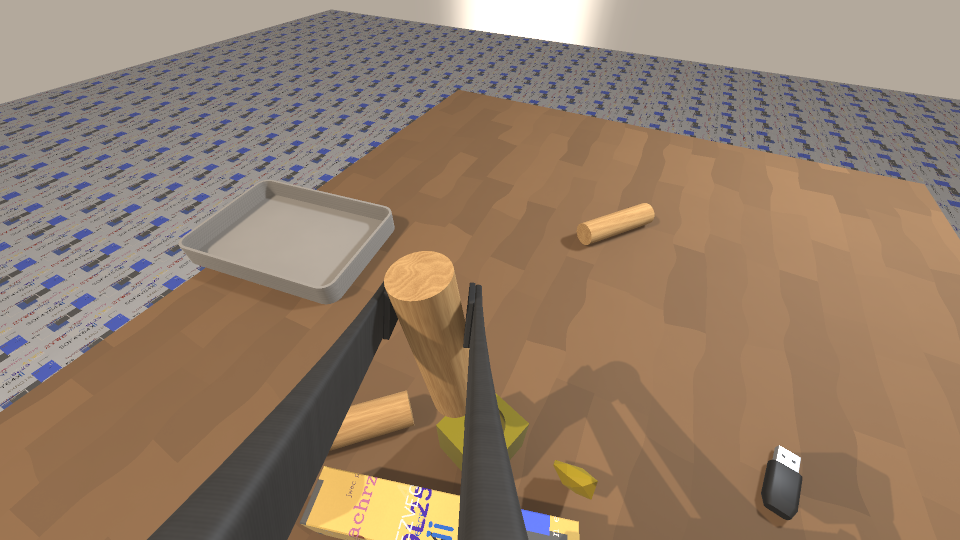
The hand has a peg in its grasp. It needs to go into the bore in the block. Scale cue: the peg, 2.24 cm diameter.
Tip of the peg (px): (456, 394)
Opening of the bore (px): (484, 423)
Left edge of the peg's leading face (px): (433, 395)
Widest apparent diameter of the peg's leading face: 48 px
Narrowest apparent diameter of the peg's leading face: 43 px
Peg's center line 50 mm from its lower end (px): (436, 331)
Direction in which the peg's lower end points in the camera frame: [0.12, 0.71, 0.70]
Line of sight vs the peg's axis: 28 deg
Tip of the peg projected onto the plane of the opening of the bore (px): (458, 427)
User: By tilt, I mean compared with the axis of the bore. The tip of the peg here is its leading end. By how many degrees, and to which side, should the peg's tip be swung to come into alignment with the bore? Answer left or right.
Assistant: 7 degrees, left
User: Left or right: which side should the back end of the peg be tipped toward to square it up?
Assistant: Right
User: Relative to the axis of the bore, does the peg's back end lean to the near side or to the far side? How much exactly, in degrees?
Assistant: Far side, 2 deg
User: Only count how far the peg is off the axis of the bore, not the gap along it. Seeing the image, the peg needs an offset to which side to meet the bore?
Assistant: The right
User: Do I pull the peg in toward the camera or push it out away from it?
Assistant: Push it out away from the camera, 3 mm.
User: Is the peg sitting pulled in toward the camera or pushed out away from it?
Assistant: Pulled in toward the camera, 3 mm.
